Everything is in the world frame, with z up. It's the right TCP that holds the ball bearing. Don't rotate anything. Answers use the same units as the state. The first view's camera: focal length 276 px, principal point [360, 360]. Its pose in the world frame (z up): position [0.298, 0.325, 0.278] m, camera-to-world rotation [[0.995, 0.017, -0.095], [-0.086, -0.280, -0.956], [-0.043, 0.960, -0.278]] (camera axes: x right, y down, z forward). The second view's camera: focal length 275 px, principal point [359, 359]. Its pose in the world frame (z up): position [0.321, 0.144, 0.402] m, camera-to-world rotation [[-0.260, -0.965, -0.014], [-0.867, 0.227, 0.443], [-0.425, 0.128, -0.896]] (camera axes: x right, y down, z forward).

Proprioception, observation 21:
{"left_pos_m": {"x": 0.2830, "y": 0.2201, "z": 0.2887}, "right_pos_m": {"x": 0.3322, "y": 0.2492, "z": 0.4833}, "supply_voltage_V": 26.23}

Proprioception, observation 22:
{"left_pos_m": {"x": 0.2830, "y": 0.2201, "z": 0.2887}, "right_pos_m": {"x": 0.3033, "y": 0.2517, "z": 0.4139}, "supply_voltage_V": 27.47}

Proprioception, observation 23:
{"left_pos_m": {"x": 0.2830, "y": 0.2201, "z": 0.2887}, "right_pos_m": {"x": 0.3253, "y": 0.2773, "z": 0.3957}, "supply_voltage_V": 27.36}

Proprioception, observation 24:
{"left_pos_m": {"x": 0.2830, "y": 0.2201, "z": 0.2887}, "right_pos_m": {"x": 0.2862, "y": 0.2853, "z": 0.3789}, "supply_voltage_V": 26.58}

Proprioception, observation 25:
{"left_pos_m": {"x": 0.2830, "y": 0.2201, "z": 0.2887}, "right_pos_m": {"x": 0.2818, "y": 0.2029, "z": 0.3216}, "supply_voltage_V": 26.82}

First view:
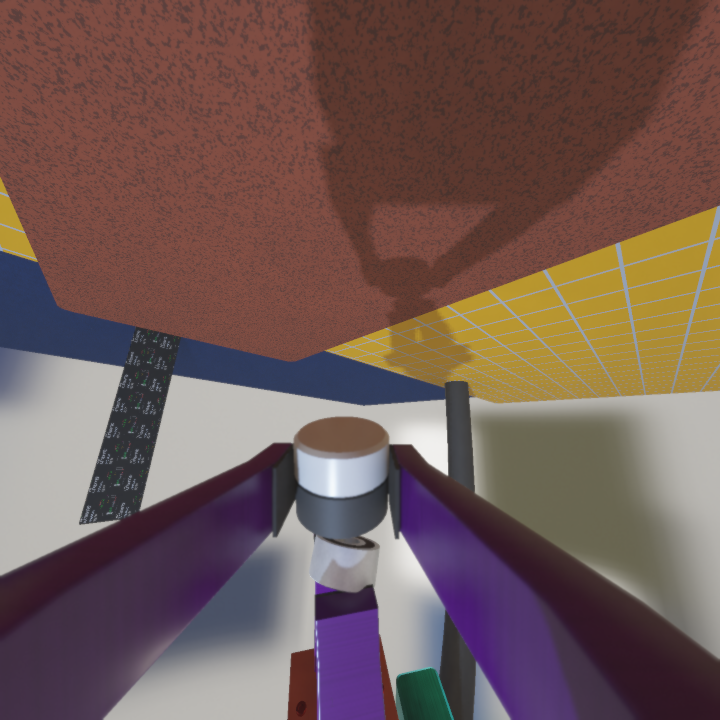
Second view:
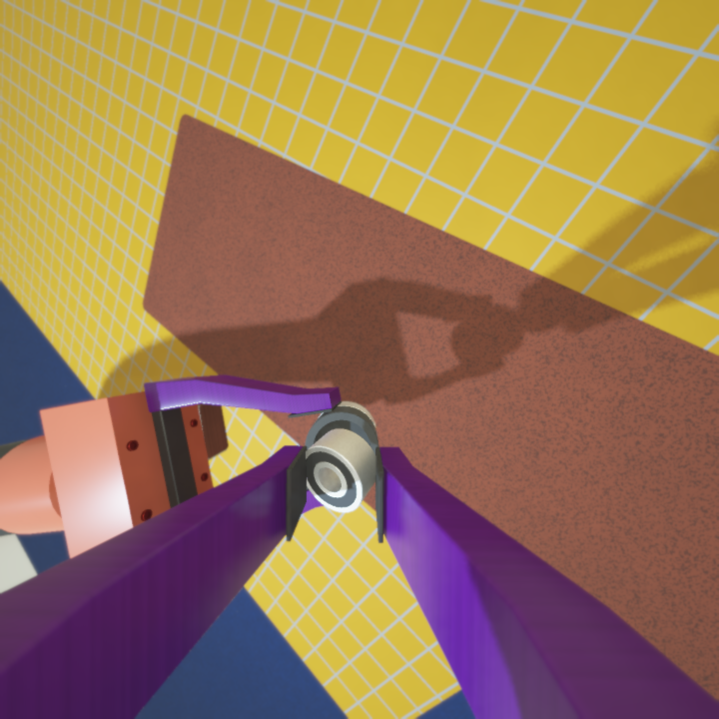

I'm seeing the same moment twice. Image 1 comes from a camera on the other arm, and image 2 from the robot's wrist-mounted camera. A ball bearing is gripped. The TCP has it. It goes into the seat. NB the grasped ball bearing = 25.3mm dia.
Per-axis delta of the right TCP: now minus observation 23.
{"x": -0.0435, "y": -0.0744, "z": -0.0741}
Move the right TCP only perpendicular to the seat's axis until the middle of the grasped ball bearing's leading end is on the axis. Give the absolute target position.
{"x": 0.2804, "y": 0.2070, "z": 0.3235}
